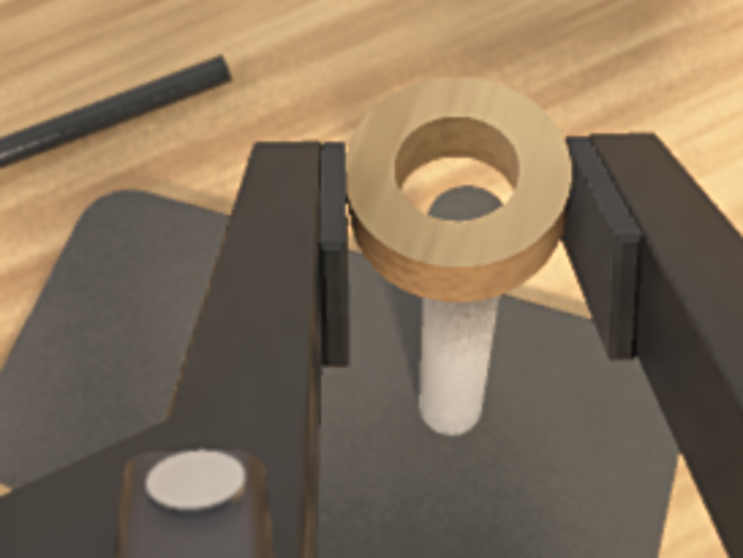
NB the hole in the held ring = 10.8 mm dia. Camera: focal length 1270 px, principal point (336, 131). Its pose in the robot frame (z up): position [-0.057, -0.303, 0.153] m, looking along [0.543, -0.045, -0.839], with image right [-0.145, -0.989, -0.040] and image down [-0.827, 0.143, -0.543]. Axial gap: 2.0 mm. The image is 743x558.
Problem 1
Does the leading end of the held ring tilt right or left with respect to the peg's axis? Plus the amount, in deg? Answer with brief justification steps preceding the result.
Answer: Leading end at (456, 206)
10 mm back along its center line: (456, 144)
If it were straight, that would be at (461, 148)
The difference has a component of 4.7 px left
At about 11.98 px/mm, that's 4.7 / 11.98 = 0.4 mm
Its top leans asin(0.4 / 10) = 2° that way, so its leading end points right
Final answer: right, 2 deg
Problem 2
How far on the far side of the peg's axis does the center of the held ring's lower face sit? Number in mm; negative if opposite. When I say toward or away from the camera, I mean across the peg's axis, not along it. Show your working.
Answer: Leading end at (456, 206), peg at (468, 221)
Gap along the axis ≈ 2.0 mm
Pushed straight on, it lands at (455, 217)
Its miss has a component of 2.2 px away from the camera
Scale that way ≈ 9.55 px/mm
Offset = 2.2 / 9.55 = 0.2 mm
Final answer: 0.2
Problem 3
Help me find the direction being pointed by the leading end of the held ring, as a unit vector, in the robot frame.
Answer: [-0.04, -0.03, -1.00]
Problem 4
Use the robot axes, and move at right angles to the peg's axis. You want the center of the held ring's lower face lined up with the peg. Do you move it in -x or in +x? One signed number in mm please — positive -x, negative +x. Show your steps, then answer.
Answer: Move right ≈ 1.2 mm, along [-0.27, -0.96, 0.00]
Move away from the camera ≈ -0.2 mm, along [0.96, -0.27, 0.00]
x: 1.2 × -0.27 + -0.2 × 0.96 = -0.5 mm
Final answer: 0.5
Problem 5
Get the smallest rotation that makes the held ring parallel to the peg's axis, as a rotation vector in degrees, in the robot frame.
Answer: [2, -2, 0]
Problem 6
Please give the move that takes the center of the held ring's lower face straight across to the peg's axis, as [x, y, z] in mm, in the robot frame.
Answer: [-0.5, -1.1, 0.0]
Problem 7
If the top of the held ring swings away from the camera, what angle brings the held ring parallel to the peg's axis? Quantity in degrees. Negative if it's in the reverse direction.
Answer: -2
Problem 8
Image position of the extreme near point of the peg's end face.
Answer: (465, 257)
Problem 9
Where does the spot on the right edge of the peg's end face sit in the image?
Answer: (509, 224)
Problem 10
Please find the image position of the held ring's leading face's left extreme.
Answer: (349, 199)
